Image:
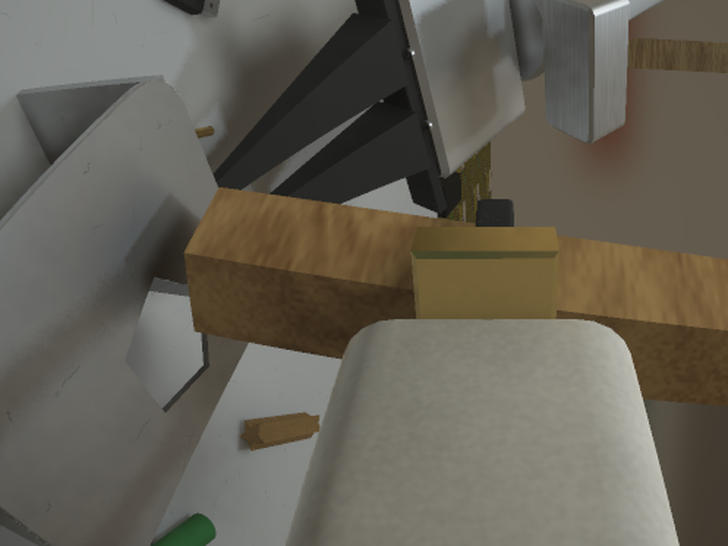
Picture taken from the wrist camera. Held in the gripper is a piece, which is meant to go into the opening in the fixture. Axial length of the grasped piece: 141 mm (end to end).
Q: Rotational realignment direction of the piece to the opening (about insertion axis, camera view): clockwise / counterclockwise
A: counterclockwise
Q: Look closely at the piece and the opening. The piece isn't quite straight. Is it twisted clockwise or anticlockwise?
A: clockwise
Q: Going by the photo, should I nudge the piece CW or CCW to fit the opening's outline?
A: Nudge it 15° CCW.
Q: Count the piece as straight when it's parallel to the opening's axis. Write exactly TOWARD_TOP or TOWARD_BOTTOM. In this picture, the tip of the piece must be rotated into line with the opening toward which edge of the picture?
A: TOWARD_BOTTOM
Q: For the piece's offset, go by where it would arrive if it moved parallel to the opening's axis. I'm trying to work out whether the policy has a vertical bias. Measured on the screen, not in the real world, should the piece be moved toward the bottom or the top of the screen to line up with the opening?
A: Bottom
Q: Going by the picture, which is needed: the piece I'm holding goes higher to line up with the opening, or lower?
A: lower
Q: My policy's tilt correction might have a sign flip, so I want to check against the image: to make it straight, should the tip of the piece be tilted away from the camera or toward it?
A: The tip should be tilted away from the camera.
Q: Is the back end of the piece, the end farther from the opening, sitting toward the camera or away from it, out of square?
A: Away from it
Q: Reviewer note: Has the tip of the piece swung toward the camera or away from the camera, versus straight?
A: The tip has swung 13° toward the camera.
